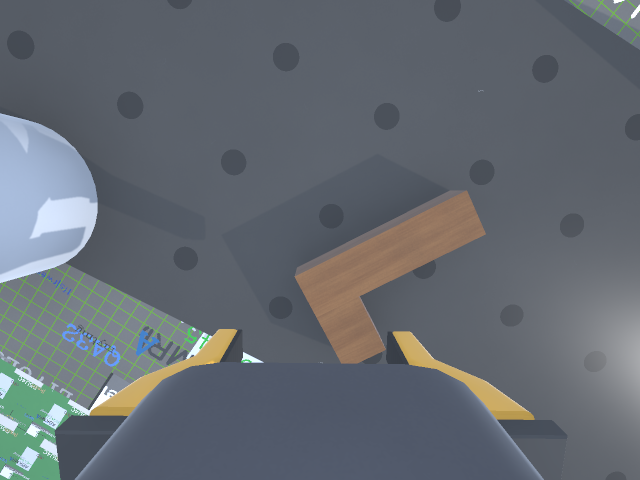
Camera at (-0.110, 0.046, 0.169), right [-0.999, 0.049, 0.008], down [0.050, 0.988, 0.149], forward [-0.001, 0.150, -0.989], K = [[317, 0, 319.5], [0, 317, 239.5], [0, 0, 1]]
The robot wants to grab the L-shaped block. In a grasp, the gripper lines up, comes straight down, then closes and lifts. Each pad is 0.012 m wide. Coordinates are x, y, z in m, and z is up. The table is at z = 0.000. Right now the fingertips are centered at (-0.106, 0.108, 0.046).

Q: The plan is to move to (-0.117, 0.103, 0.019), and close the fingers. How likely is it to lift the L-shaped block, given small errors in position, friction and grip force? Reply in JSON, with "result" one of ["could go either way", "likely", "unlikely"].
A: {"result": "could go either way"}

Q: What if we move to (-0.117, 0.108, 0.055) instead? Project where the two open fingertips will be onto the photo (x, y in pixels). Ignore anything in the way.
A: (266, 352) and (419, 354)

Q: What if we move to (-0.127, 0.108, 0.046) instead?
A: (293, 341) and (436, 342)
